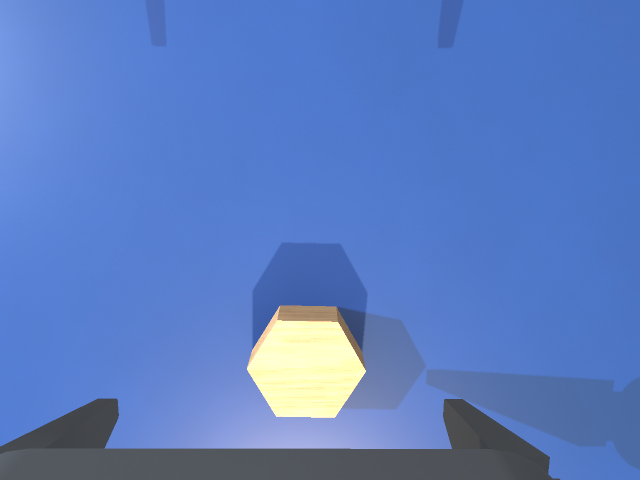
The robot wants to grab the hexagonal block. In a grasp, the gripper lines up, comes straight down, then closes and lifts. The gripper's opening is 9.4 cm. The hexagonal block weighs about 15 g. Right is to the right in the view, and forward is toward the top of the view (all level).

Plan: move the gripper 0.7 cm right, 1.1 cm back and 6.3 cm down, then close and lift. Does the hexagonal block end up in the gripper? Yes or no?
Yes

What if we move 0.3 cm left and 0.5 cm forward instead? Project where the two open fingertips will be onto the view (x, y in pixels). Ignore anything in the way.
(105, 392) and (433, 392)

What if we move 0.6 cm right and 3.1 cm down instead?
(170, 360) and (440, 361)

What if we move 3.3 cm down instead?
(153, 358) and (421, 358)

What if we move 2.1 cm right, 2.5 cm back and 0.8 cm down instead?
(200, 467) and (498, 467)
